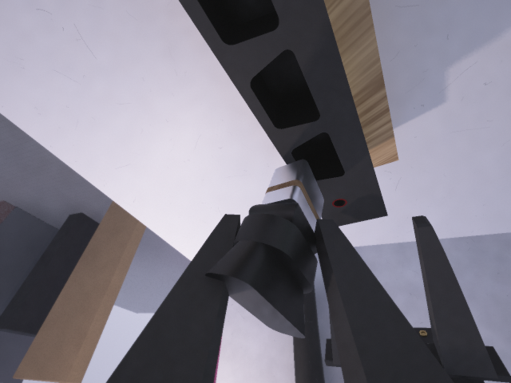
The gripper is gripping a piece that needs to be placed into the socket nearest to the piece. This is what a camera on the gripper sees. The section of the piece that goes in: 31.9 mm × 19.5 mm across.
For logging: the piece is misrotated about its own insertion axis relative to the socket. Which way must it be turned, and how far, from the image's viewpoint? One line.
counterclockwise 2 degrees
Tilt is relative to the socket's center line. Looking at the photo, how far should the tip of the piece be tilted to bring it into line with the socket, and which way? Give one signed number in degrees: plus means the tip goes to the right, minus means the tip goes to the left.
-15°
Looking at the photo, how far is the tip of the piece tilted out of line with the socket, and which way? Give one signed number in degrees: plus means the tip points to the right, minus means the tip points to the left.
15°
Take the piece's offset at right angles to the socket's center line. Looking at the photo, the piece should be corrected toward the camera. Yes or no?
Yes
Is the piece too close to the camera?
No.
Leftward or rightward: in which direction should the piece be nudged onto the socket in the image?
Rightward
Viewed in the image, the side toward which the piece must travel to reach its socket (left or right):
Right
